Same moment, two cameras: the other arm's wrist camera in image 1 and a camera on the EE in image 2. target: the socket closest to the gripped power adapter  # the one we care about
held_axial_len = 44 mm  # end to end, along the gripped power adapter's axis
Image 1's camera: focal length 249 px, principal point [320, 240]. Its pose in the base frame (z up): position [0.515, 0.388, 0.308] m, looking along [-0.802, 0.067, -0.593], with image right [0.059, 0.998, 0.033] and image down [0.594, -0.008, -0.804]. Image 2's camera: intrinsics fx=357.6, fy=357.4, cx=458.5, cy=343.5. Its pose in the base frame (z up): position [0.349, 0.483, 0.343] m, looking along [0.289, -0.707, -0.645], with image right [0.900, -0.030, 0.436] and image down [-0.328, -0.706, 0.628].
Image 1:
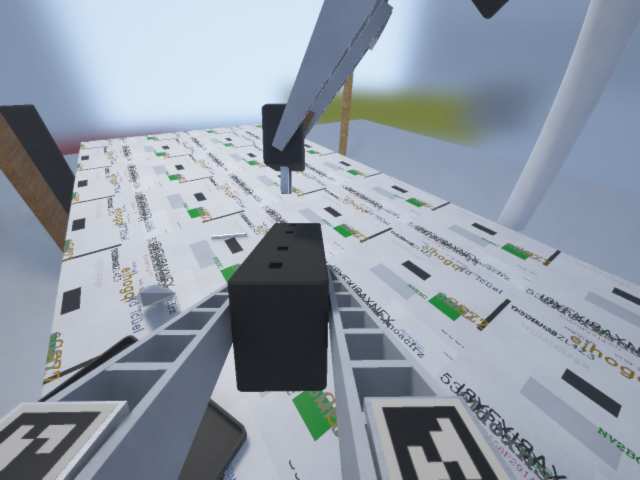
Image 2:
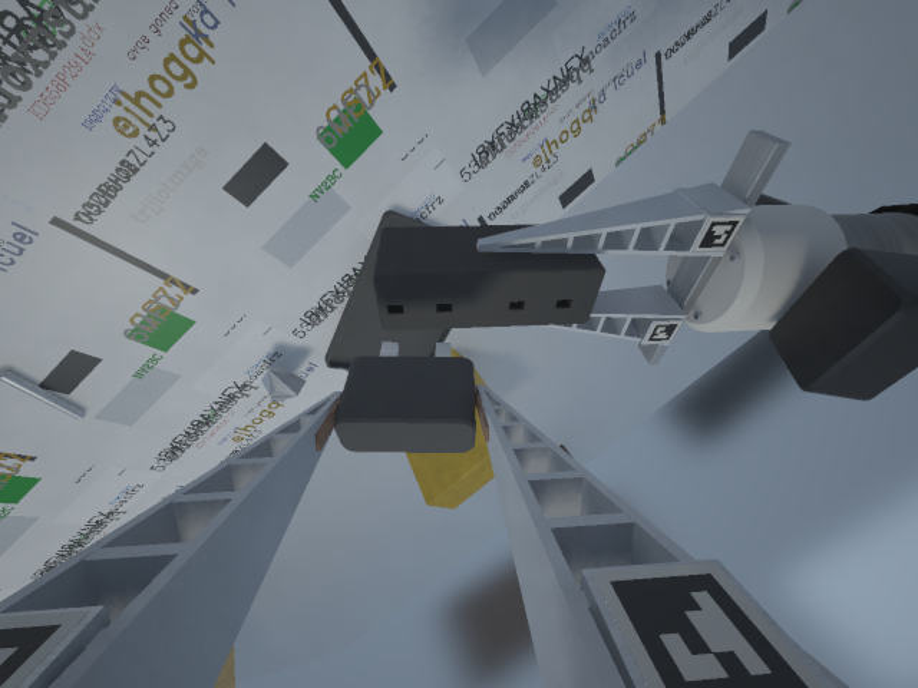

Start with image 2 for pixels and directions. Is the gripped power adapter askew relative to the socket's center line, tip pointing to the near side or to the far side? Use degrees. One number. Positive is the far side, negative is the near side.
0
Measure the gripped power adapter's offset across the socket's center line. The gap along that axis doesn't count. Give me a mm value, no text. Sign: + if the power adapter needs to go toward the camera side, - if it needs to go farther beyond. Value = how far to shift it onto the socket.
2
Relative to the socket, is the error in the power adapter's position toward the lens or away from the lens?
Away from the lens
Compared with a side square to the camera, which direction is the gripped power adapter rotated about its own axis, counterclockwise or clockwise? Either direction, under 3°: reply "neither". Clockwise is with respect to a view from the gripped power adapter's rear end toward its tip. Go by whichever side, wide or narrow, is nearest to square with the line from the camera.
Counterclockwise
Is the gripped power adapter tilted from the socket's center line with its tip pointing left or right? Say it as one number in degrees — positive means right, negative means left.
4
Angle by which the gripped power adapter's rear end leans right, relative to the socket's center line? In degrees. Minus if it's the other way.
-4
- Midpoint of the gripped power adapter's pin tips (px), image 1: [287, 194]
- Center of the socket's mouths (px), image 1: [291, 228]
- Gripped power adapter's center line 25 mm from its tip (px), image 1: [286, 151]
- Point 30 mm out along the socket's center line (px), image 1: [290, 178]
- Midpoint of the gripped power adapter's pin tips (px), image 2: [417, 345]
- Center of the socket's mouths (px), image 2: [420, 309]
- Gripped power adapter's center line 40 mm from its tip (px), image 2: [407, 429]
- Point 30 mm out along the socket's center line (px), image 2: [419, 357]
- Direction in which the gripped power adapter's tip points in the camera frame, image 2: [0.00, -0.71, 0.71]
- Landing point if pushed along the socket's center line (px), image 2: [418, 312]
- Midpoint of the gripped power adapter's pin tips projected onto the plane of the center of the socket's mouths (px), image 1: [287, 227]
